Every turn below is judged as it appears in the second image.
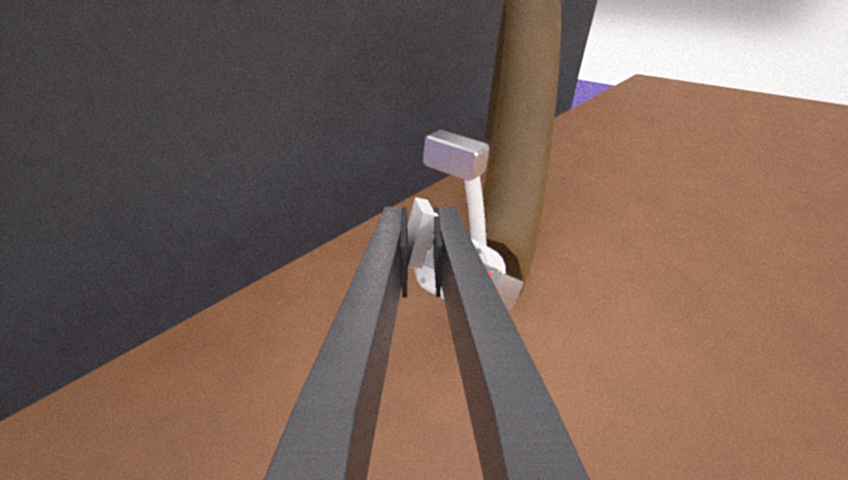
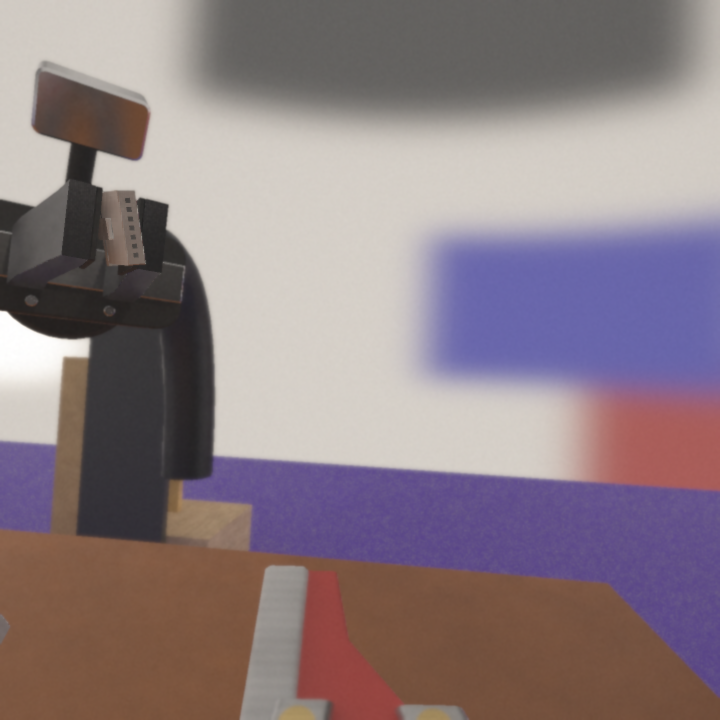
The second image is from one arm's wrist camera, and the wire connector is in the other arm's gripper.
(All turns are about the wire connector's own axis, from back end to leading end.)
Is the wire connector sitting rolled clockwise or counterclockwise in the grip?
counterclockwise
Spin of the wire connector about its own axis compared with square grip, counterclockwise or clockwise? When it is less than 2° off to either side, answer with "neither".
counterclockwise
